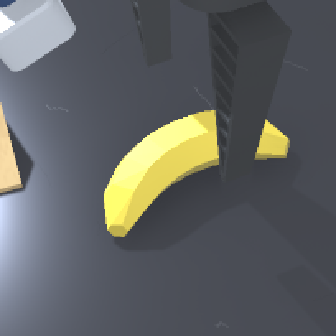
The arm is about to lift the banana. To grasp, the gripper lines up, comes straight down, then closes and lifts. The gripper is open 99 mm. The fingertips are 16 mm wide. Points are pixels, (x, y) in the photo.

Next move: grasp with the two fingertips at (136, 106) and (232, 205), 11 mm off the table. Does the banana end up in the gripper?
Yes
